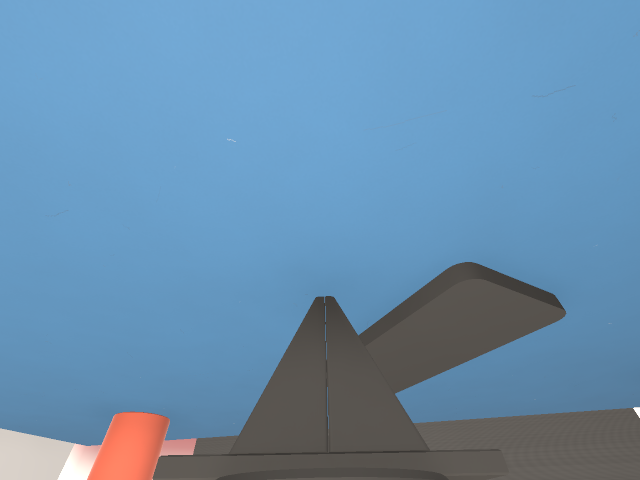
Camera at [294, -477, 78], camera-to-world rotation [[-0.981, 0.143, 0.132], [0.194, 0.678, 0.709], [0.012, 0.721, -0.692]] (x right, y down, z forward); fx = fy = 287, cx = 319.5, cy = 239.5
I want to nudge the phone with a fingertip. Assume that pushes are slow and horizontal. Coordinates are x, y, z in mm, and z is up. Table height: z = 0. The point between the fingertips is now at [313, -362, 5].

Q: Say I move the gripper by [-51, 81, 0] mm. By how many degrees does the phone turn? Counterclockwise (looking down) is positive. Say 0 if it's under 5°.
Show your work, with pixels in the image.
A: The push goes from [324, 299] to [425, 356].
In the image, it goes mostly right.
The center of mass is at [413, 349].
The push's line passes through the center of mass.
Pushing right, through the center of mass, slides it with almost no turn.
Answer: 0
